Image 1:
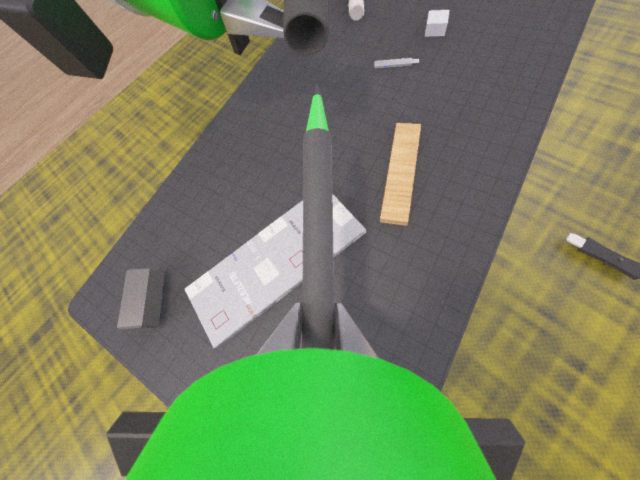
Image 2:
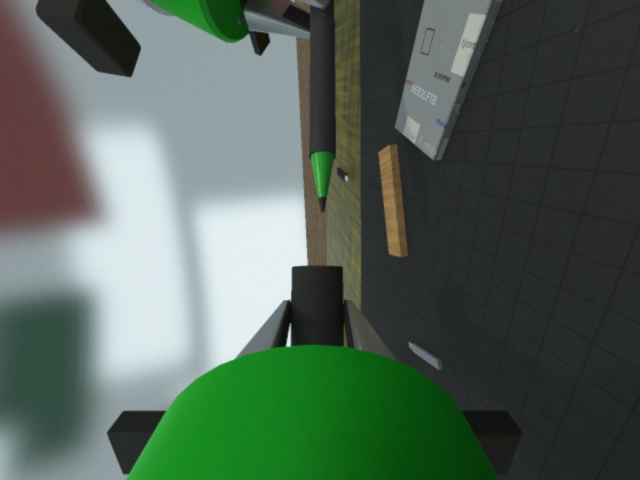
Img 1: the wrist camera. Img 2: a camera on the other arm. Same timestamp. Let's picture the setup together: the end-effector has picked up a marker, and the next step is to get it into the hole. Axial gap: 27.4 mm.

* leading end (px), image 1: [317, 85]
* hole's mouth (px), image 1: [305, 36]
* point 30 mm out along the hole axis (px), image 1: [305, 85]
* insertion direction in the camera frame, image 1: [-0.01, -0.98, 0.19]
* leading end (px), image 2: [322, 212]
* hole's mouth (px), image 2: [317, 266]
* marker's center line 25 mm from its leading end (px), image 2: [322, 164]
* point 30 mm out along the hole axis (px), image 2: [317, 203]
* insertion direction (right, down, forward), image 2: [0.00, 0.99, -0.15]
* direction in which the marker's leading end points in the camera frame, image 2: [0.00, 0.99, -0.15]
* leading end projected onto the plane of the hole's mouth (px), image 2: [322, 267]
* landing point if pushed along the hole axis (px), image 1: [316, 40]

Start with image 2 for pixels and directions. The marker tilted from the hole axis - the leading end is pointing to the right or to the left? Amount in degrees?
0.0°

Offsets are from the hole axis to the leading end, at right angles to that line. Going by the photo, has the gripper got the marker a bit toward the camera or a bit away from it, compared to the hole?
A bit away from the camera, 5.7 mm.

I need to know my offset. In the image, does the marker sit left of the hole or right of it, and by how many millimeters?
Right of it, 2.6 mm

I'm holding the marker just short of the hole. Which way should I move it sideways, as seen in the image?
Left.
